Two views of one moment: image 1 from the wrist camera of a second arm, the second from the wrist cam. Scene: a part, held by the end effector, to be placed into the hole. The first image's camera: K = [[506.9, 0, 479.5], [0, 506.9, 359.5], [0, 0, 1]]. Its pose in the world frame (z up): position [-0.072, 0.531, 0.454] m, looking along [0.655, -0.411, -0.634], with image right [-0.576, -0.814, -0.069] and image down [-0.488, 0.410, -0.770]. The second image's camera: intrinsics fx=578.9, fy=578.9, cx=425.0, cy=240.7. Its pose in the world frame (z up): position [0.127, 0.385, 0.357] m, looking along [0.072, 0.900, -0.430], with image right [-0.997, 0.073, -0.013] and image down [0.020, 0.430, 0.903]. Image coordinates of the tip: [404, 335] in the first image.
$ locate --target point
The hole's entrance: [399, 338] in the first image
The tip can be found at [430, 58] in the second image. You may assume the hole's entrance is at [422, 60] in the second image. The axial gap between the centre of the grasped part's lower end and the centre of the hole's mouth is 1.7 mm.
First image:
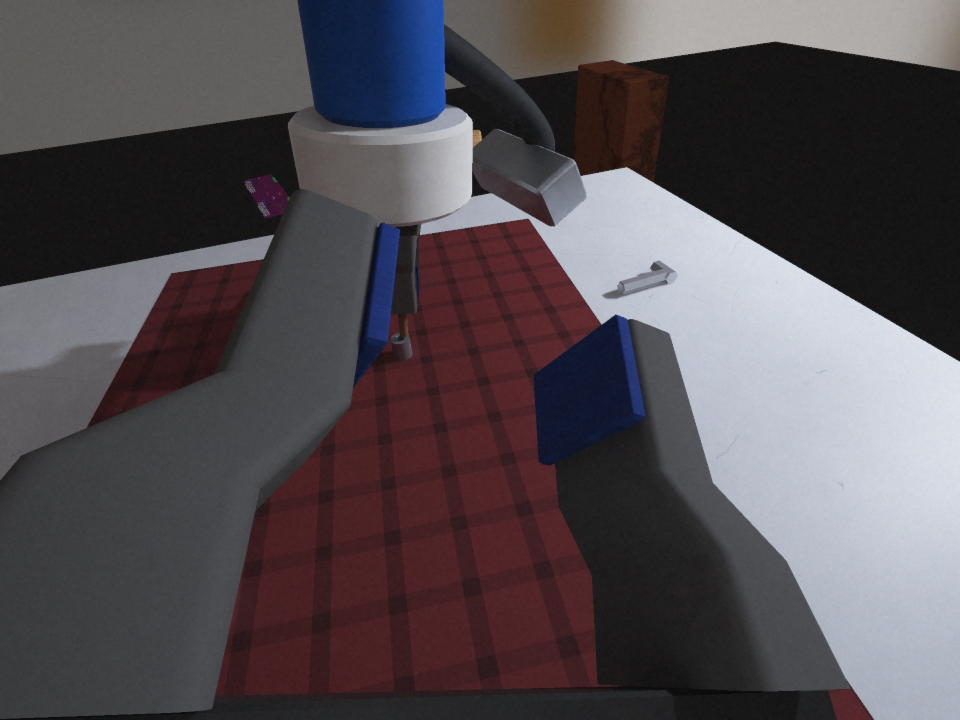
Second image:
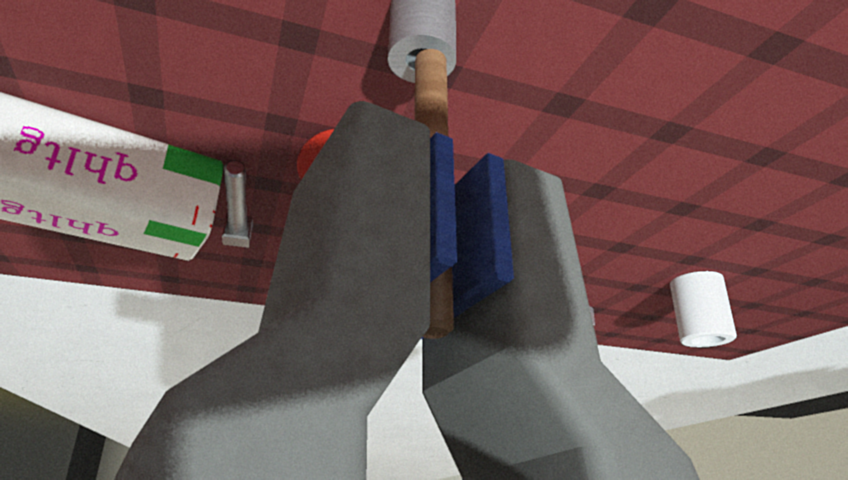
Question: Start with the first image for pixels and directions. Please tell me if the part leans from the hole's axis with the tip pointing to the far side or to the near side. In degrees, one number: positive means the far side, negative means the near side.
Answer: -1

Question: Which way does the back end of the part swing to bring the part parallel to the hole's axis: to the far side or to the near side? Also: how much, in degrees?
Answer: near side, 1°

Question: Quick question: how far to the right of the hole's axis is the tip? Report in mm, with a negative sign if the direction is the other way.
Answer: 2

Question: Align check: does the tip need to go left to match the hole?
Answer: yes
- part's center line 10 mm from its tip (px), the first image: [402, 319]
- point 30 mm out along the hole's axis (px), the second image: [418, 243]
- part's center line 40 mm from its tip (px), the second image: [432, 316]
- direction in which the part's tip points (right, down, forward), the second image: [0.00, -0.86, 0.52]
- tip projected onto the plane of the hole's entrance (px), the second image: [430, 49]
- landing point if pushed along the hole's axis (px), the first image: [404, 338]
